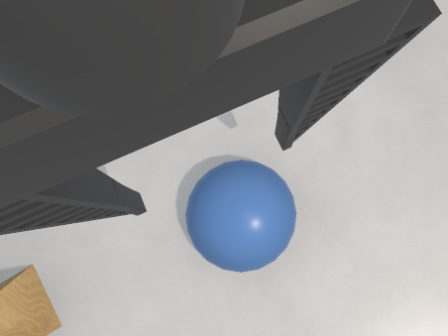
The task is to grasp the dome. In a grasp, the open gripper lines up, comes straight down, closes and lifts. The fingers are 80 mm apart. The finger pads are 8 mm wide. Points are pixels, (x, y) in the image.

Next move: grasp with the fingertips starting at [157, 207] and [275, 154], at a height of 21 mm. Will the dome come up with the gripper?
No.
